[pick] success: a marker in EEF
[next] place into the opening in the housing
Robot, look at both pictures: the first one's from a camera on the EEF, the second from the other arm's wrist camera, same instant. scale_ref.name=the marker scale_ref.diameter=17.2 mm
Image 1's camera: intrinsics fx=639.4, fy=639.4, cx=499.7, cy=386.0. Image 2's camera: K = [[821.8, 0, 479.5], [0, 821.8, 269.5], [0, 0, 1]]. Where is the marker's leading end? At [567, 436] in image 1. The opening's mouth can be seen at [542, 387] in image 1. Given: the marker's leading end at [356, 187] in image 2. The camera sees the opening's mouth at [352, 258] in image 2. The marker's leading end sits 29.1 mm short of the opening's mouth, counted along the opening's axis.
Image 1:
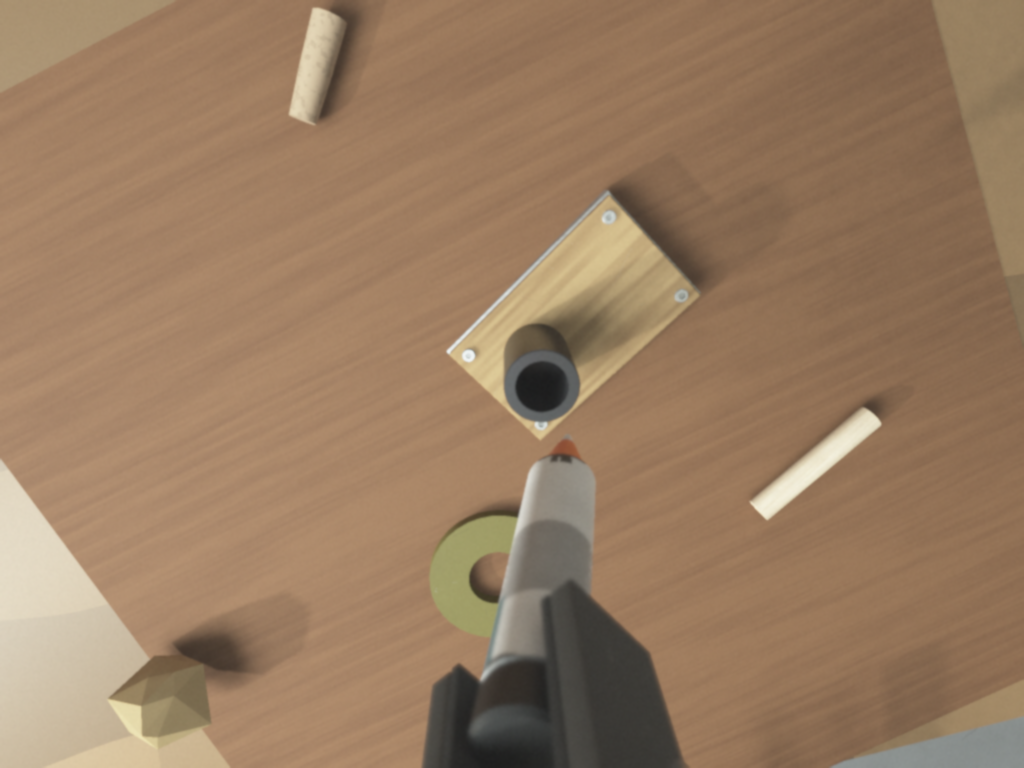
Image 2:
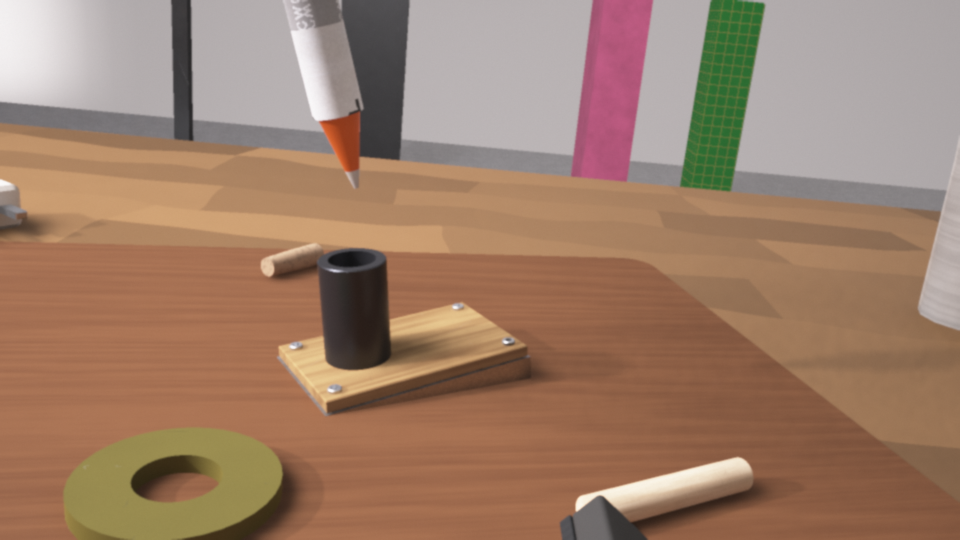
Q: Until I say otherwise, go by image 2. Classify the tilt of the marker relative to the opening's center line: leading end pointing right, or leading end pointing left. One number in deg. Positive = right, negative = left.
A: 10
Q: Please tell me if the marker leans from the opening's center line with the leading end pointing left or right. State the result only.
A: Right
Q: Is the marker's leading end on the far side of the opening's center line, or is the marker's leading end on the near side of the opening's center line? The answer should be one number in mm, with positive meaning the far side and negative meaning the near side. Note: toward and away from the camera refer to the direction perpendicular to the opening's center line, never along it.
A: -7.5
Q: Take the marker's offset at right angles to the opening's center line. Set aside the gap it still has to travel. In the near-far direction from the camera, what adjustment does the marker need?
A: Move it farther from the camera.
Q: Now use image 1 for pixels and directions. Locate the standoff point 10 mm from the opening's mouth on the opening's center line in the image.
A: [543, 396]
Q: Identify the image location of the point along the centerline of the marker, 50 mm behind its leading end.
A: [554, 537]
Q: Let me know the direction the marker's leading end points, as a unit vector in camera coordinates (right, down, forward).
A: [0.16, -0.37, 0.91]
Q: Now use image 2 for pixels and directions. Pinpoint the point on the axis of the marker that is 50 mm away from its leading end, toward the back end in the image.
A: [321, 43]
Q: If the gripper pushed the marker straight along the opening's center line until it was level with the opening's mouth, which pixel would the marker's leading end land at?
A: [361, 265]
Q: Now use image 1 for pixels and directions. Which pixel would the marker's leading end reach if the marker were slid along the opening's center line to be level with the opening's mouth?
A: [559, 402]
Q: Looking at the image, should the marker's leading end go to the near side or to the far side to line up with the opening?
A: Near side
